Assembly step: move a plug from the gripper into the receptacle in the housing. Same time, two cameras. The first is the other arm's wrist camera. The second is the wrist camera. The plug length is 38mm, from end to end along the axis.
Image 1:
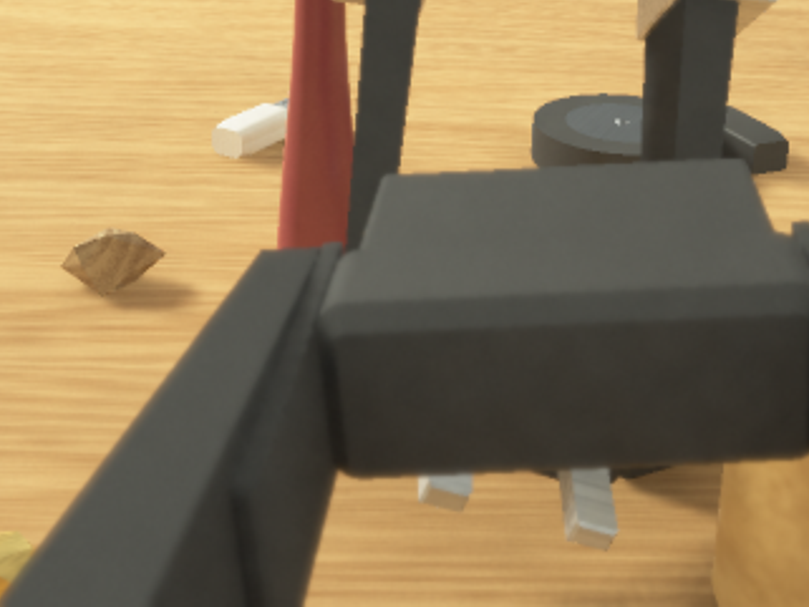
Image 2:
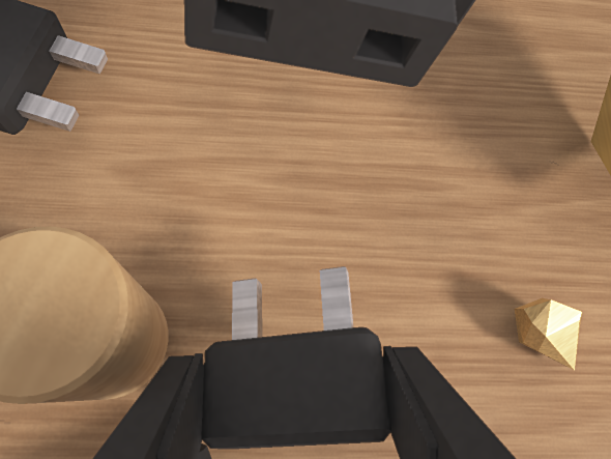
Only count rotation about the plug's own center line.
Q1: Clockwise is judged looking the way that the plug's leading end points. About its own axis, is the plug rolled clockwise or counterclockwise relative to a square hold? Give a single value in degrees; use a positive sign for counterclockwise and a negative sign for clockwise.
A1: 14
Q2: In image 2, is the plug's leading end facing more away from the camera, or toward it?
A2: Away
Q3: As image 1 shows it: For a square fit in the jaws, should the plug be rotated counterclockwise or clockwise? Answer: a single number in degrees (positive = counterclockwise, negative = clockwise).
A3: 14
